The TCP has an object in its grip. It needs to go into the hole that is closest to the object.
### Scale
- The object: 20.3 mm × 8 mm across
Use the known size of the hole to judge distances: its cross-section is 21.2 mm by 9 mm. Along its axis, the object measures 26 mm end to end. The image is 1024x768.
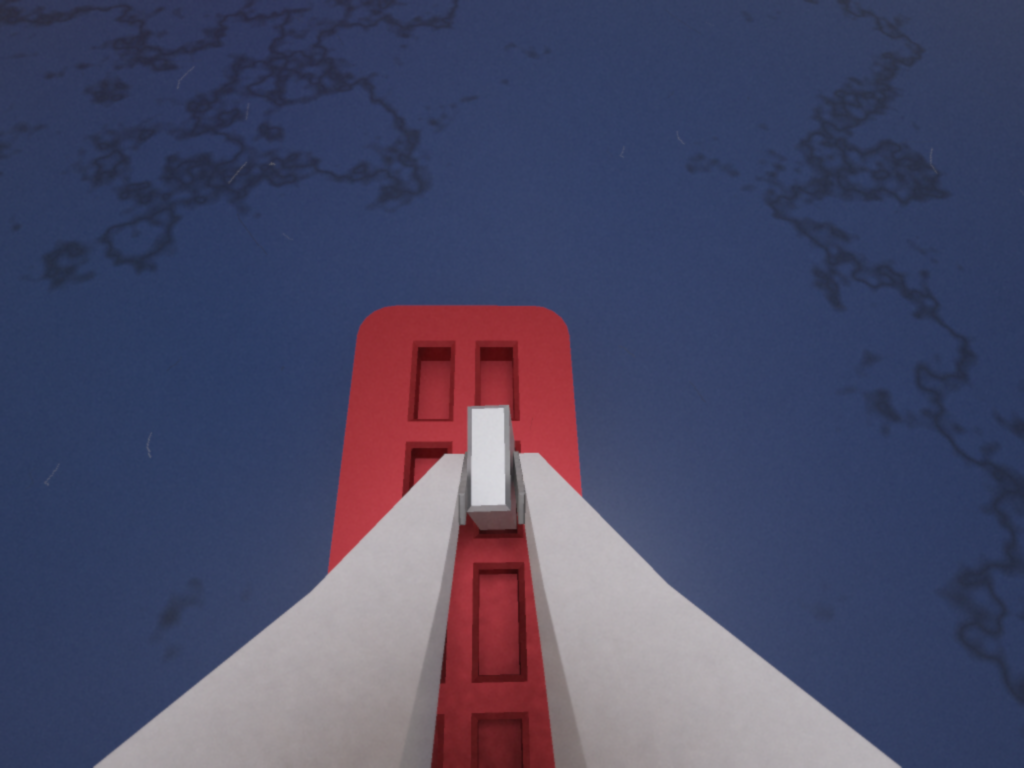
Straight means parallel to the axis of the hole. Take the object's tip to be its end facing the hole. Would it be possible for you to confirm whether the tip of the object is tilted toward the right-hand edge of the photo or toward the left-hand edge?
It is tilted toward the right-hand edge.
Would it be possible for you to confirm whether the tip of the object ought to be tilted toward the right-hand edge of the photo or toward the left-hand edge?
It ought to be tilted toward the left-hand edge.
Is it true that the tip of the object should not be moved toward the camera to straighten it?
No
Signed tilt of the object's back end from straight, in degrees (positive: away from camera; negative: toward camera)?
-5°
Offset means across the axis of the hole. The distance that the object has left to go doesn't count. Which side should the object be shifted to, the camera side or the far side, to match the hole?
The far side, 0.9 mm.
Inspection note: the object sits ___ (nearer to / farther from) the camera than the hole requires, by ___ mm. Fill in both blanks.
Nearer to, 0.9 mm
